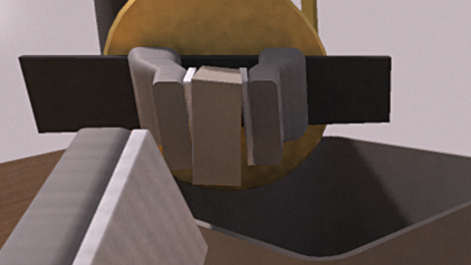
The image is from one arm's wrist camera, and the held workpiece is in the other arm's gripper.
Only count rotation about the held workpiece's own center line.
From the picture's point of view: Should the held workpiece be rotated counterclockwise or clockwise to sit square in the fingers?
counterclockwise
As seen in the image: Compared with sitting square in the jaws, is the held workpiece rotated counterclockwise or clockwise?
clockwise
